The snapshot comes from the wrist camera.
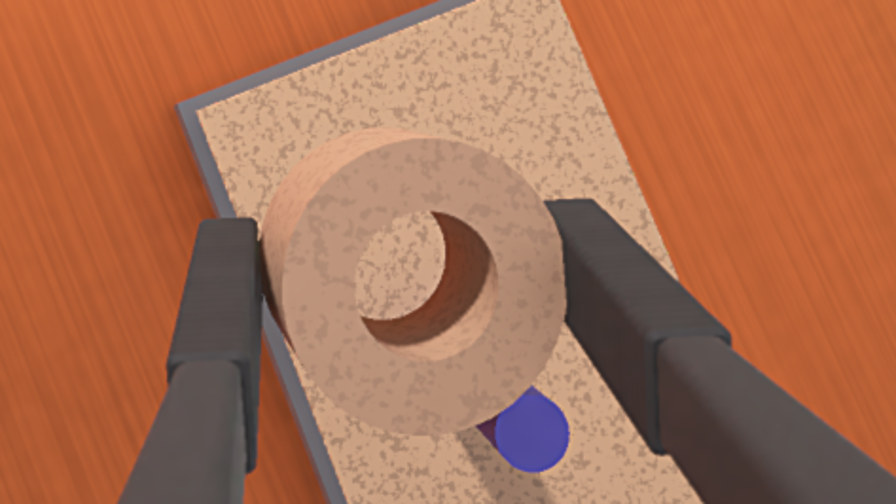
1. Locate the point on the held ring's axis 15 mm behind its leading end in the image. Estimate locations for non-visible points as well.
[421, 281]
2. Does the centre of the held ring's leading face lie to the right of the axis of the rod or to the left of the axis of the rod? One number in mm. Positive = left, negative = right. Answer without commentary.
18.6
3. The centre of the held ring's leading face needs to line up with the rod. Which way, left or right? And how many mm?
Right, 18.6 mm
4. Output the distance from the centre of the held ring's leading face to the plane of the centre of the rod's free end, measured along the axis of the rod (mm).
7.2 mm
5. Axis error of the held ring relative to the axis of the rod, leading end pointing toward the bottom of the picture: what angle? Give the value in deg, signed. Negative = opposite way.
-3
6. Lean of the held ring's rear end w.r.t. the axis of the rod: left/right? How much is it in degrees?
Right, 5°
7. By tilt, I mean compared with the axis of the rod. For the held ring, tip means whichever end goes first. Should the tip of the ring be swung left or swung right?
It should be swung right.
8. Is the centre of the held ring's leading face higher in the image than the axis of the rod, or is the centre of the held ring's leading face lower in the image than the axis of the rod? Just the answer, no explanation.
Higher
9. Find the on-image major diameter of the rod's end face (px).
78 px
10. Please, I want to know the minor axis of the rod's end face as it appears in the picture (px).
74 px
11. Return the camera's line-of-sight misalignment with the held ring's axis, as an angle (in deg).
18°
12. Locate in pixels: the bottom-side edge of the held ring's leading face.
[383, 383]
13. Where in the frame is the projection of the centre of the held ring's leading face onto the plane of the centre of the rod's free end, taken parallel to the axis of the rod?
[373, 247]
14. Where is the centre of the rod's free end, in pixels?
[532, 433]
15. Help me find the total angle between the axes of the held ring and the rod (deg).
6°
